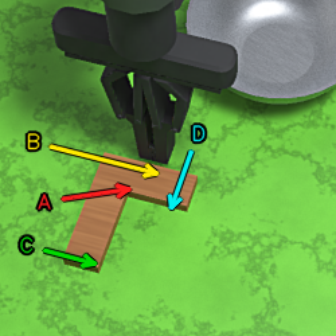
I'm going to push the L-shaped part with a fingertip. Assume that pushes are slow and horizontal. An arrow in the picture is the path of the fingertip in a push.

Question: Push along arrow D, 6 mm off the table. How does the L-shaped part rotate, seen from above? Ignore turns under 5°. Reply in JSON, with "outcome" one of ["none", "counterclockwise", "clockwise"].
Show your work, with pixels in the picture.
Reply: The push goes from (191, 151) to (171, 207).
In the picture, it goes mostly down.
The center of mass is at (122, 203).
The push's line passes right of the center of mass.
Pushing down, right of the center of mass, turns it clockwise.
Answer: {"outcome": "clockwise"}
